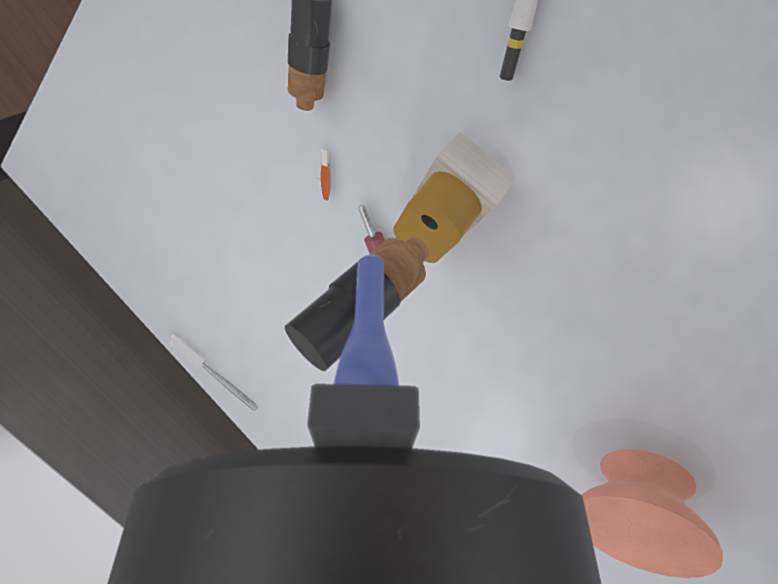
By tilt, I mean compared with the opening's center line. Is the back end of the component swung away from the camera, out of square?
No
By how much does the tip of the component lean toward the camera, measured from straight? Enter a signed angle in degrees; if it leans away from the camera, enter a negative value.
-9°
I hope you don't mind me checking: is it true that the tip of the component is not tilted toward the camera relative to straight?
Yes
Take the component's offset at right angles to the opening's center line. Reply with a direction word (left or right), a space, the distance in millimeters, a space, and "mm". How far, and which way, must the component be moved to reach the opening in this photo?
left 2.7 mm
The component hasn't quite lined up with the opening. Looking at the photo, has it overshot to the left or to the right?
It has overshot to the right.
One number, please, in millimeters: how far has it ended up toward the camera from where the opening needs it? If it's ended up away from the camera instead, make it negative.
+41.6 mm
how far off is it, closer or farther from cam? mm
closer, 41.6 mm
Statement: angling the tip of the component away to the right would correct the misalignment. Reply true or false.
false
